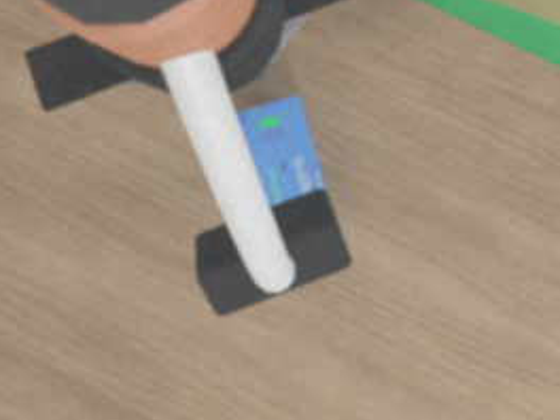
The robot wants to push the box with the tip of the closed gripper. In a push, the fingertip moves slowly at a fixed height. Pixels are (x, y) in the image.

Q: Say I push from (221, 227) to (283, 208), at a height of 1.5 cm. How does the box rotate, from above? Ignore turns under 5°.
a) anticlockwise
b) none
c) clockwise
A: a
